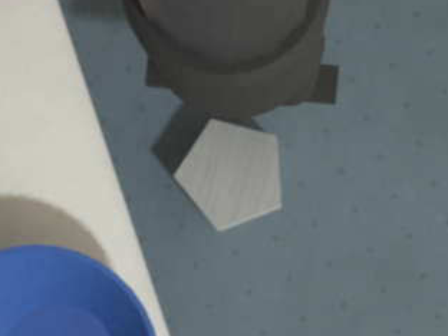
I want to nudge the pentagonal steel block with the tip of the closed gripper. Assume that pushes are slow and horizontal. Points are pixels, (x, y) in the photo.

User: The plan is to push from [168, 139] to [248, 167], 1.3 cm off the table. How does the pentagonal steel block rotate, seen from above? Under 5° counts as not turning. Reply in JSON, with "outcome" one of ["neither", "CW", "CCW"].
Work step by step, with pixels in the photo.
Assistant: In the photo, it goes mostly right.
The center of mass is at [233, 175].
The push's line passes above the center of mass.
Pushing right, above the center of mass, turns it clockwise.
Answer: {"outcome": "CW"}
